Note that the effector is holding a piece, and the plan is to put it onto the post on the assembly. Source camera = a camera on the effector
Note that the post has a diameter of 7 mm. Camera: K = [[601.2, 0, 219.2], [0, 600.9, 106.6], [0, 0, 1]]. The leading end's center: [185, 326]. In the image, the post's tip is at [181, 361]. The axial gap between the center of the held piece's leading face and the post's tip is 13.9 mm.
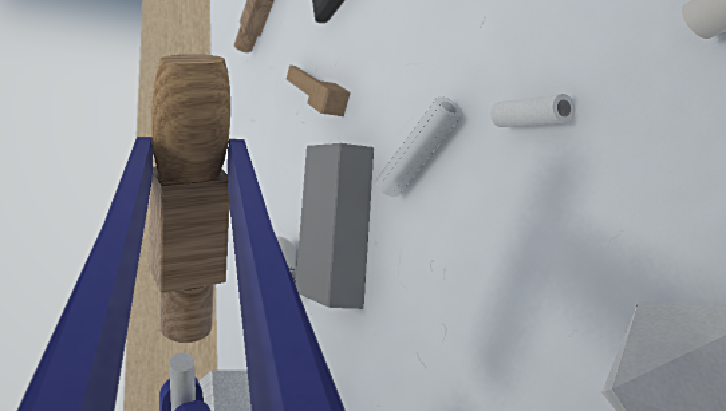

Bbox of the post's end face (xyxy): [169, 352, 194, 371]
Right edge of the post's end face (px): [194, 361]
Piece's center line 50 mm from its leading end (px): [190, 150]
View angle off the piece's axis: 54 deg
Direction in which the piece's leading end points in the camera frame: [-0.04, 0.96, 0.27]
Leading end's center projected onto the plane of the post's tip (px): [187, 367]
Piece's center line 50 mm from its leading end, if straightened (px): [179, 156]

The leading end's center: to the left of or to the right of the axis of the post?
Right

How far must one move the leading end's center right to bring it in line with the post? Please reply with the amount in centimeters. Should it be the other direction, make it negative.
-0.1

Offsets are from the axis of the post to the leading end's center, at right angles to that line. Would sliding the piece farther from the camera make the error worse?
No

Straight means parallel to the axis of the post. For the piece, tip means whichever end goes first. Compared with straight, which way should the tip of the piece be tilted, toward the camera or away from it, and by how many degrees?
Away from the camera, 4°

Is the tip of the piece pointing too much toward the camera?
Yes

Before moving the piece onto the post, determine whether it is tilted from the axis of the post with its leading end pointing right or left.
Left
